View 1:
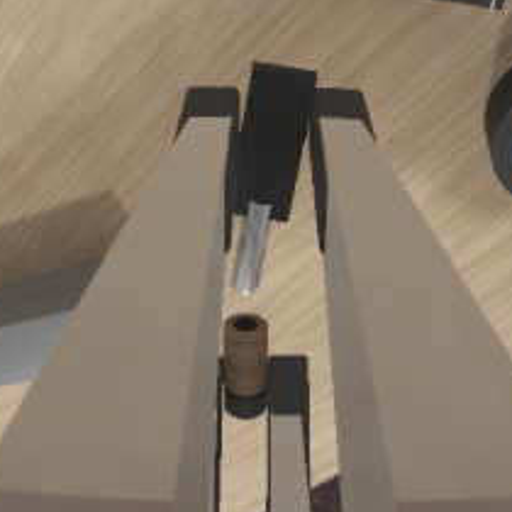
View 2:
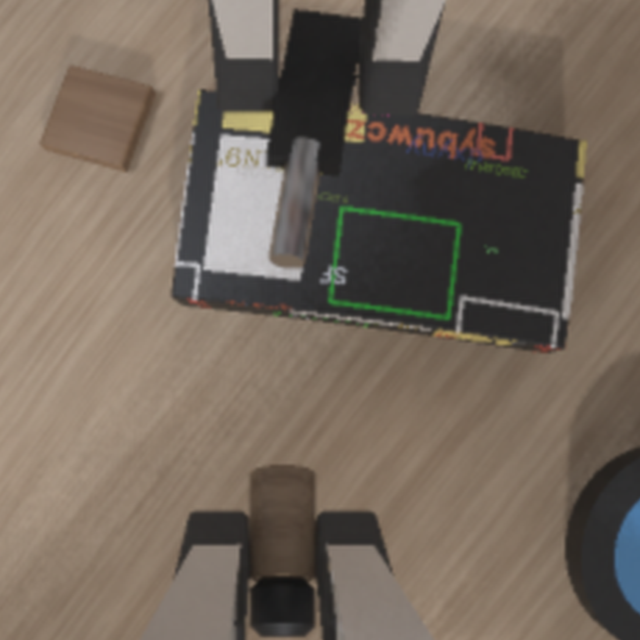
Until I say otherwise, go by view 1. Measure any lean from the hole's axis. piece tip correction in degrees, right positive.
9
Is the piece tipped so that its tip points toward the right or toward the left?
Its tip points toward the left.
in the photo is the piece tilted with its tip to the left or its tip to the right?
left
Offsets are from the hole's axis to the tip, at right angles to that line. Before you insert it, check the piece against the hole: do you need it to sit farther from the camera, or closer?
Farther
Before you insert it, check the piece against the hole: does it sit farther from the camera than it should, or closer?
Closer
